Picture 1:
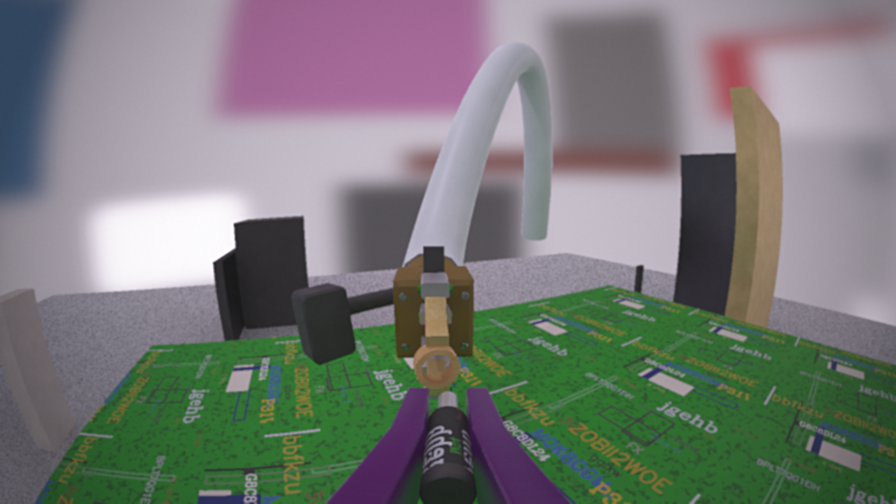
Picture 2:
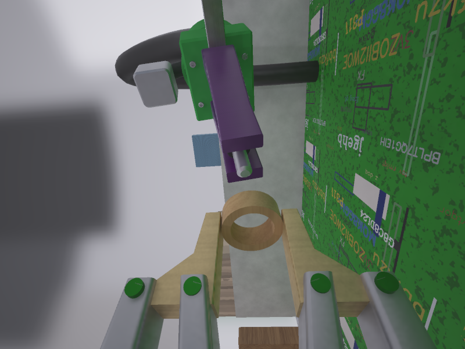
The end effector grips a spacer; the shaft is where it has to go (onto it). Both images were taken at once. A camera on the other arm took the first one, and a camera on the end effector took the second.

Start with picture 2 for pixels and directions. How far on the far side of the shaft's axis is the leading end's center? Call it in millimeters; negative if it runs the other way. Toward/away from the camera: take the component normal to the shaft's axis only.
-4.7
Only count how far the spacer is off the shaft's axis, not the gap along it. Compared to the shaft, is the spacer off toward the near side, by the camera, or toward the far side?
Toward the near side, 4.7 mm.
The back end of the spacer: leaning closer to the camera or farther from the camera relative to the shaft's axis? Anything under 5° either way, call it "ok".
closer
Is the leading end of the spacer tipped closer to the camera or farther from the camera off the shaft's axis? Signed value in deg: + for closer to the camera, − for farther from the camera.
-13
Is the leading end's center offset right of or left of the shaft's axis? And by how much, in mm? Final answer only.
2.0 mm left
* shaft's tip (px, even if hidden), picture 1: (448, 398)
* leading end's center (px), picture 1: (438, 369)
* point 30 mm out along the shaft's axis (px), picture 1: (448, 371)
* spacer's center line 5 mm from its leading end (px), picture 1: (436, 365)
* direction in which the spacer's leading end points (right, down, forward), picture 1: [0.21, 0.10, -0.97]
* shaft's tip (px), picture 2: (245, 173)
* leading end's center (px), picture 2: (250, 212)
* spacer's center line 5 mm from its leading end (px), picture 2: (251, 222)
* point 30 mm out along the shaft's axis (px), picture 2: (259, 227)
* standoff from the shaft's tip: 25.9 mm
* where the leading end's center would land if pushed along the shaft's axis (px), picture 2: (238, 167)
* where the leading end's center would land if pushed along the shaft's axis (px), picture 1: (436, 392)
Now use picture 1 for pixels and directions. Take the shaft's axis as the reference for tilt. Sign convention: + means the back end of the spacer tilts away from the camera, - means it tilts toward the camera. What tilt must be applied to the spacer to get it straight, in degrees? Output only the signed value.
+5
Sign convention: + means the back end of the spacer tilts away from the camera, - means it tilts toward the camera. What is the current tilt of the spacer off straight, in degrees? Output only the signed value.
-5
